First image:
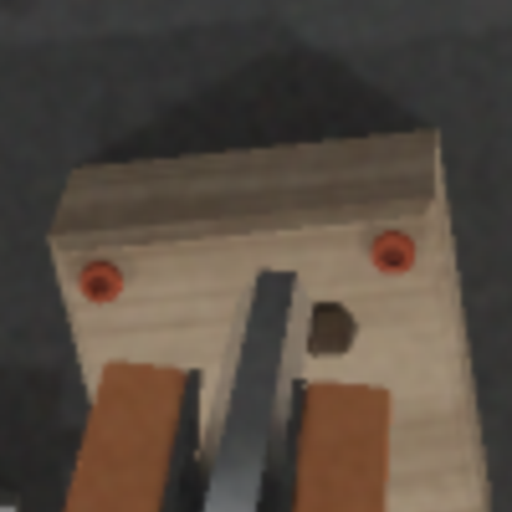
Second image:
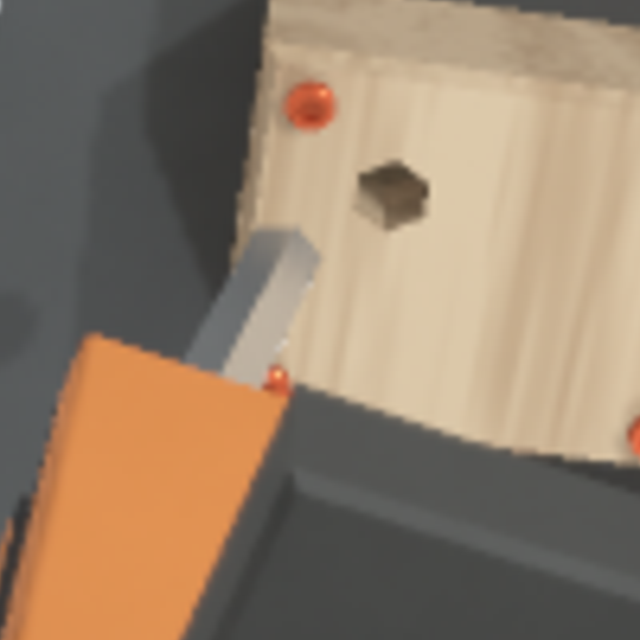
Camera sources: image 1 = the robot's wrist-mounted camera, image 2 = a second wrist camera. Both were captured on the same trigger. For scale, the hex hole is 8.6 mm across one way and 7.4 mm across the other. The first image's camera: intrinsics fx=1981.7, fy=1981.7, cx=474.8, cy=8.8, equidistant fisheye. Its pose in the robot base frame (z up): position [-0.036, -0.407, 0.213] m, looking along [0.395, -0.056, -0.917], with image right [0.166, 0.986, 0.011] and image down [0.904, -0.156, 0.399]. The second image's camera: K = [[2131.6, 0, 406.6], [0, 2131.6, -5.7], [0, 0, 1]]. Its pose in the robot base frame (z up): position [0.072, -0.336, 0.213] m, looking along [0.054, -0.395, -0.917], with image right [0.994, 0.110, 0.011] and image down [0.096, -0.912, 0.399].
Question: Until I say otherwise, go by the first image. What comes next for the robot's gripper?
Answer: Swing the held hex bit's back end 11.3° away from the camera, pivoting on its leading end. Twist it 12.9° counterclockwise, as seen from its back end. Move the held hex bit 6 mm right and 9 mm away from the camera. Then push it straight in.

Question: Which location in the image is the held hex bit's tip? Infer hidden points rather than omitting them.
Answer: (275, 299)

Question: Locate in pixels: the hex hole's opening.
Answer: (324, 329)

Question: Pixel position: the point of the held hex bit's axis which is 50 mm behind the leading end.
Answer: (236, 501)

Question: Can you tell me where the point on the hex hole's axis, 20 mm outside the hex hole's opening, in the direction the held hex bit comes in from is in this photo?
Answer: (314, 429)

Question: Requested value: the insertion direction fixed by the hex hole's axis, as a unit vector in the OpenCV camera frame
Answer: [-0.01, -0.40, 0.92]

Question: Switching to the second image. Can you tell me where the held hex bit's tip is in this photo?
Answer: (283, 257)

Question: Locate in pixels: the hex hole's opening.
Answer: (391, 196)

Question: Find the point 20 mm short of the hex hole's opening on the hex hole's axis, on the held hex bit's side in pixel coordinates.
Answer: (392, 298)

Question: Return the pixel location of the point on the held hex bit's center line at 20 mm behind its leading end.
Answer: (233, 354)

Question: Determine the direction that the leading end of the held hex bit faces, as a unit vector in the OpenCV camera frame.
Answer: [0.17, -0.33, 0.93]

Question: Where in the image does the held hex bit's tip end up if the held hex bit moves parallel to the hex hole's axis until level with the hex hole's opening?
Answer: (287, 210)

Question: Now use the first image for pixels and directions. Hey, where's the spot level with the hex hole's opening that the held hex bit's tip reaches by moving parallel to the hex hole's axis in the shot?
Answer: (282, 255)
